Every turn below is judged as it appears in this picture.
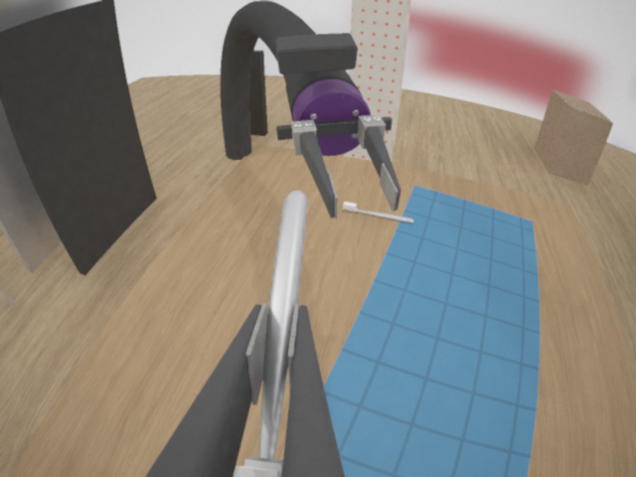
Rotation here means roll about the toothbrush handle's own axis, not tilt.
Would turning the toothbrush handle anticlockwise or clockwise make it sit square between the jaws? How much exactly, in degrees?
clockwise, 17°
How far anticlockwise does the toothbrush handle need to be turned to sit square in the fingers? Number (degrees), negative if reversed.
-17
